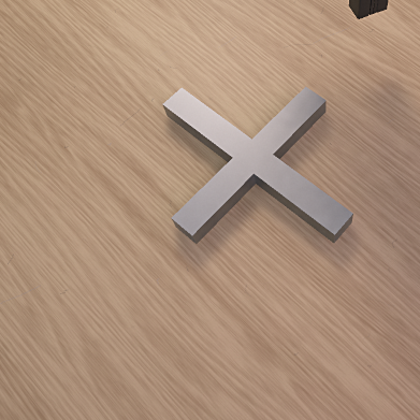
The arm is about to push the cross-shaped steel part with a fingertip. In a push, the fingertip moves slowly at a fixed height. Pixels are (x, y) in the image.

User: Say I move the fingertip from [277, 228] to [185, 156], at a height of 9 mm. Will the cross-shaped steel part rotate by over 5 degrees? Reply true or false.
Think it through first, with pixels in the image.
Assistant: In the image, it goes mostly left.
The center of mass is at [253, 161].
The push's line passes below the center of mass.
Pushing left, below the center of mass, turns it clockwise.
Answer: true
